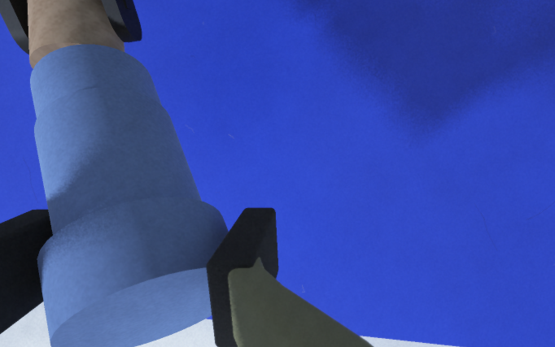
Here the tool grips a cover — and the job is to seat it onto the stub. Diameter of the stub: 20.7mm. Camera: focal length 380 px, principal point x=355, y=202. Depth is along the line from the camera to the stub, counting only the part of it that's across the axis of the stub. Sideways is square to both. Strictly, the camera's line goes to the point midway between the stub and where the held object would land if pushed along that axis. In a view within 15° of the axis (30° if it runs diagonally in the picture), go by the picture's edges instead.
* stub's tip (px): x=81, y=68
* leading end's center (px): x=96, y=87
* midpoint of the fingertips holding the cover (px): x=160, y=242
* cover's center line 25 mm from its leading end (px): x=118, y=164
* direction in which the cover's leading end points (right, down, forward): [-0.46, -0.81, 0.38]
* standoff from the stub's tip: 8.5 mm
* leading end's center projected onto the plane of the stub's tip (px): x=94, y=58
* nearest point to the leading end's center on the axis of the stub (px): x=83, y=97

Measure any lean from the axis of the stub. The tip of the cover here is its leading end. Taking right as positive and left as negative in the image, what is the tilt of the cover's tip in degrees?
-7°

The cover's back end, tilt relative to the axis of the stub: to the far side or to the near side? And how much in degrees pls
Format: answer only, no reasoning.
17 deg to the near side

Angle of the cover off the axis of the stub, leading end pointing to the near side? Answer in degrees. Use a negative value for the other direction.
-17

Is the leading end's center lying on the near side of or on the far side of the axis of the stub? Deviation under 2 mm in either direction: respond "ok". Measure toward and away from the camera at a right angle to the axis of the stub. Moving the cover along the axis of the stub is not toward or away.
near side
